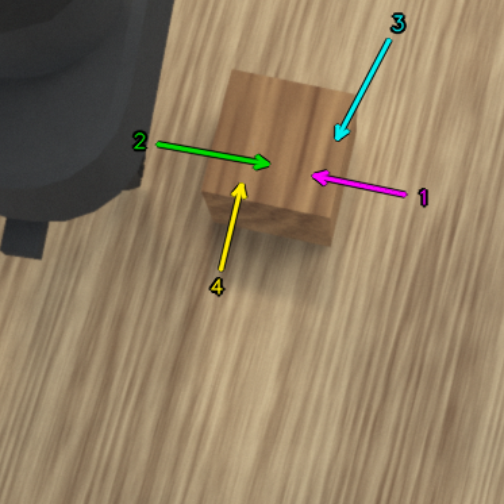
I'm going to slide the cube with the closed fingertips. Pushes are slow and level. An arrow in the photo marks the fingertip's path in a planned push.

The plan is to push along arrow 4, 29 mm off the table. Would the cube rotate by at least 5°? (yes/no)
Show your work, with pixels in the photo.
The push goes from (220, 269) to (241, 185).
In the photo, it goes mostly up.
The center of mass is at (282, 160). Projected to the push's height, it's at (281, 151).
The push's line passes left of the center of mass.
Pushing up, left of the center of mass, turns it clockwise.
Answer: yes
